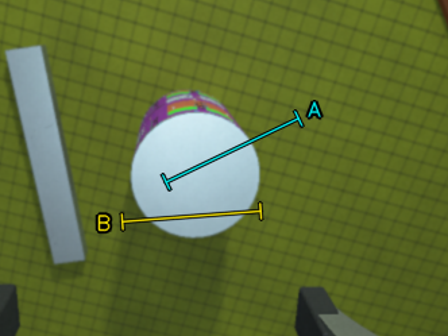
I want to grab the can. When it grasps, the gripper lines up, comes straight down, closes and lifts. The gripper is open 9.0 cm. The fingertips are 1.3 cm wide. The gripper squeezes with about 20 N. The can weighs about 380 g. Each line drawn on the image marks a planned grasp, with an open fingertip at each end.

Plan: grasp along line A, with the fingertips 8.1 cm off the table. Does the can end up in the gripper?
No
